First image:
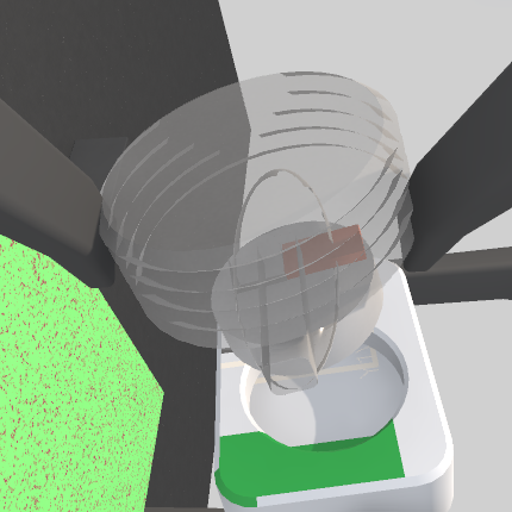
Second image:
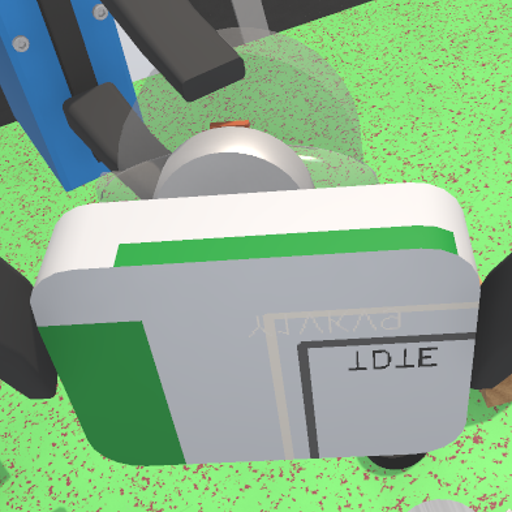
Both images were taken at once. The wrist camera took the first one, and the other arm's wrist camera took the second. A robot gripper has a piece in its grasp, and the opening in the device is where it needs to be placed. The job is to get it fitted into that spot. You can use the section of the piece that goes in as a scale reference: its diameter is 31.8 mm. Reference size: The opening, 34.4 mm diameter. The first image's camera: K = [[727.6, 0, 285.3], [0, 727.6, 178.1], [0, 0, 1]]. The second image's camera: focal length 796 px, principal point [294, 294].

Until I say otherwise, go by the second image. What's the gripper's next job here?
Tilt the piece's rear end 2.1 deg left and 8.7 deg towards the camera, pivoting on its leading end. Shift the piece 2 mm right and 2 mm towards the camera. Then push it straight in.
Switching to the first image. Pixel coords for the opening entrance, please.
[323, 377]
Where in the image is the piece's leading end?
[304, 312]
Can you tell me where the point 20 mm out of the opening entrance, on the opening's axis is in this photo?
[312, 312]
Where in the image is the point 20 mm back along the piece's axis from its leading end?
[274, 236]
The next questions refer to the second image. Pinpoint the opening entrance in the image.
[236, 301]
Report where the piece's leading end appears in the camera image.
[232, 224]
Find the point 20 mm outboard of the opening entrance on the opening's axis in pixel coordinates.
[242, 226]
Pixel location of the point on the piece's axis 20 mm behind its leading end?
[240, 177]
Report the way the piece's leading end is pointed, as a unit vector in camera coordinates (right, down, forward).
[-0.02, 0.57, -0.82]
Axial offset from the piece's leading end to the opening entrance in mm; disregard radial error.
23 mm
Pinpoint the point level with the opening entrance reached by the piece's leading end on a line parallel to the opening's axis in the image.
[224, 308]
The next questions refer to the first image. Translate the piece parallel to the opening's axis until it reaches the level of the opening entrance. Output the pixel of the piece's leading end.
[317, 387]
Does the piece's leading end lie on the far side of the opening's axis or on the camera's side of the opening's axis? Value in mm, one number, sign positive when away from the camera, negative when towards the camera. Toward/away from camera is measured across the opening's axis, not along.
-2
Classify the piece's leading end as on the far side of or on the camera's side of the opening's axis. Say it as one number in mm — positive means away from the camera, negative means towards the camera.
-2
